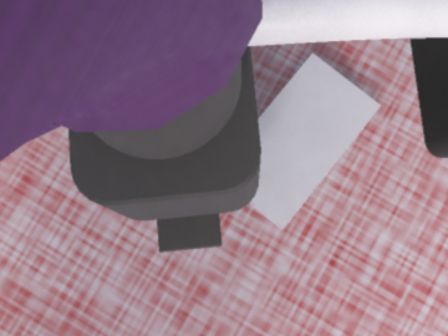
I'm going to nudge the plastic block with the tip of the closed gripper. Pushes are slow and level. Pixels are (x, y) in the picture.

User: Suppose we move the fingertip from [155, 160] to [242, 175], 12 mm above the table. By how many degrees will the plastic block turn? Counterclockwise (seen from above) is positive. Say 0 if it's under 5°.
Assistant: 13

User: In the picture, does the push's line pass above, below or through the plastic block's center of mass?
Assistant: Below it

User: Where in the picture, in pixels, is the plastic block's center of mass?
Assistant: [297, 142]

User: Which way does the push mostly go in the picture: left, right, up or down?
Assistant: right
